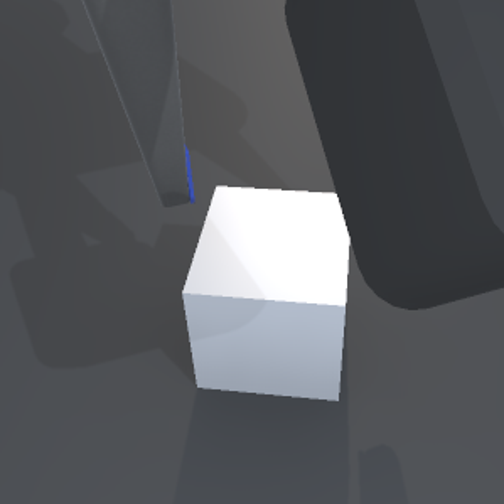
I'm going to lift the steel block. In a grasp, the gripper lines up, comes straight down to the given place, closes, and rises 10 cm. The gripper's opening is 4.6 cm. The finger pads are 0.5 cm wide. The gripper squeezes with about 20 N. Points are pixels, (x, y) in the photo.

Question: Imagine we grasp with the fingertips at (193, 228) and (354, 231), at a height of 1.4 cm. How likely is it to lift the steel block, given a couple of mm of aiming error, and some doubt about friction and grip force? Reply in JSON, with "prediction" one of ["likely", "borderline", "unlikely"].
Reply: {"prediction": "unlikely"}
